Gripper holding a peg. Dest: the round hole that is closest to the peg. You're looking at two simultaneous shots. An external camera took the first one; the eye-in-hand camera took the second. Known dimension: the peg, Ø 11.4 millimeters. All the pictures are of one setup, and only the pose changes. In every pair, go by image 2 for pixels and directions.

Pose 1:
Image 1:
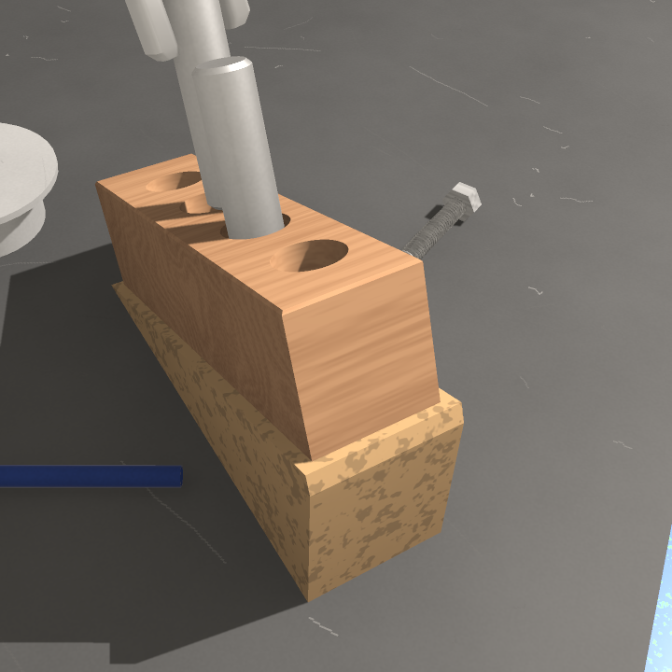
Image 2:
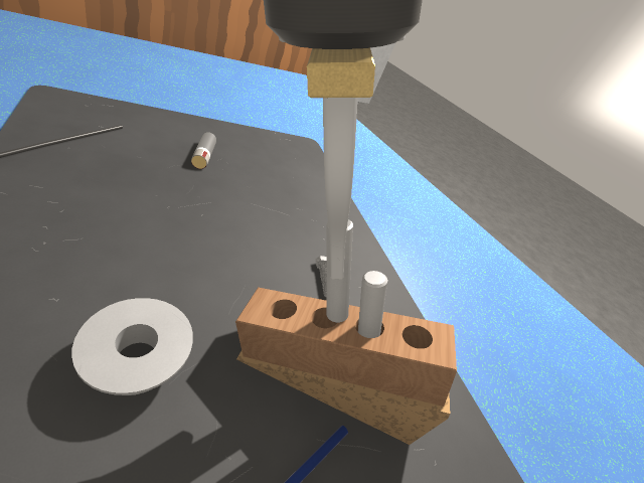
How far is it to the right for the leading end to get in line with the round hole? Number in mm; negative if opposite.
-6
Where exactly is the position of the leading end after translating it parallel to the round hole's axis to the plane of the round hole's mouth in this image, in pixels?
[337, 315]

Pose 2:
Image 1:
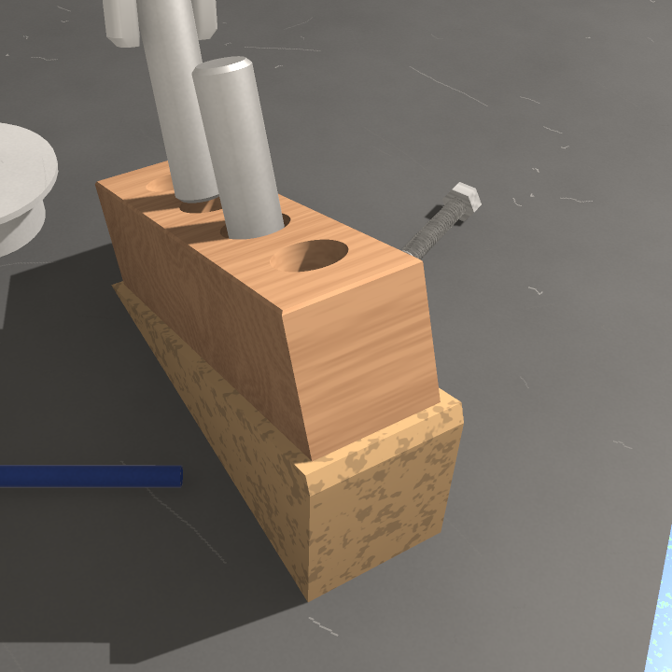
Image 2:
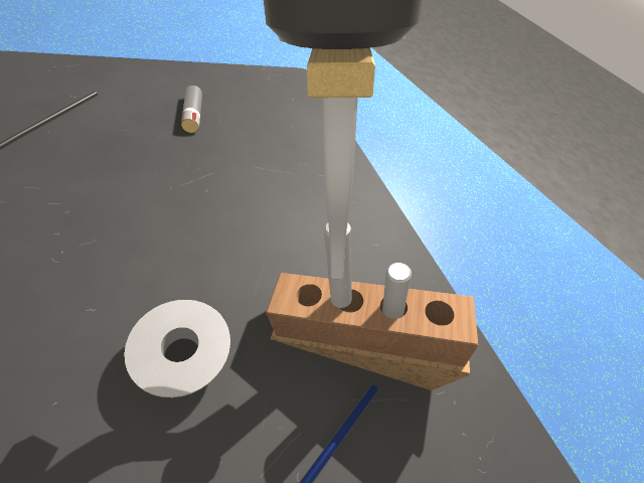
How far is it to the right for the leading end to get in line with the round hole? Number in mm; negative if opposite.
5
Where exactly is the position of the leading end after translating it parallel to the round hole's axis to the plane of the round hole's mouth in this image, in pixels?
[341, 300]
